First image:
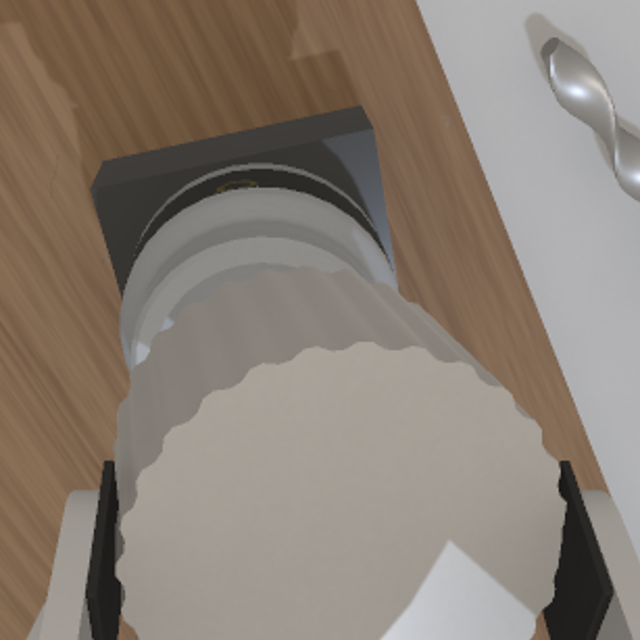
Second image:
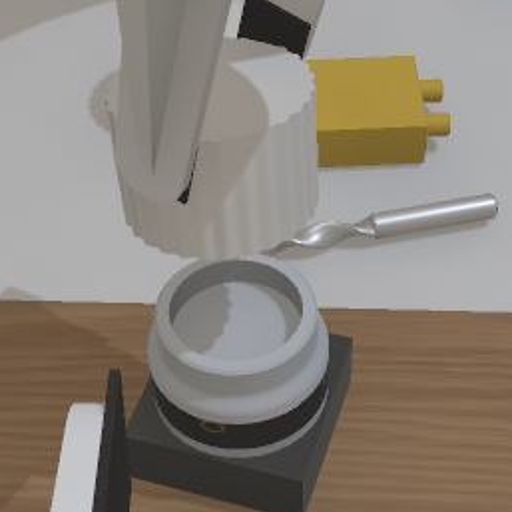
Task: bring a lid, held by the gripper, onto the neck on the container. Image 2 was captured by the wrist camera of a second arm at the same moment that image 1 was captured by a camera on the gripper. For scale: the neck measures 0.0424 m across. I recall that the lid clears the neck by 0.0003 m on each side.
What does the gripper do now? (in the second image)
Tilt the lid's tail end 9° nearer to the camera, pivoting on its leading end. Shift the lid 2 mm to the right and 6 mm nearer to the camera. Then slide it straight on.
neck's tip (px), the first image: (263, 366)
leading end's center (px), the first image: (297, 444)
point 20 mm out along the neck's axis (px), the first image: (266, 426)
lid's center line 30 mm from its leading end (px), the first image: (346, 558)
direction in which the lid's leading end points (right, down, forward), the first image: [-0.14, -0.38, 0.92]
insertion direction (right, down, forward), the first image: [-0.02, -0.48, 0.88]
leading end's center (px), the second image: (221, 200)
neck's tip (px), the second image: (235, 308)
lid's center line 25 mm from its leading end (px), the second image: (212, 108)
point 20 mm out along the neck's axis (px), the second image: (232, 254)
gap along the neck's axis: 33 mm
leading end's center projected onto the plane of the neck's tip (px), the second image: (228, 293)
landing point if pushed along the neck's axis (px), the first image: (287, 340)
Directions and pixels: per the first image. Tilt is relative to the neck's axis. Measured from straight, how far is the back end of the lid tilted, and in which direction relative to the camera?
6°, toward the camera
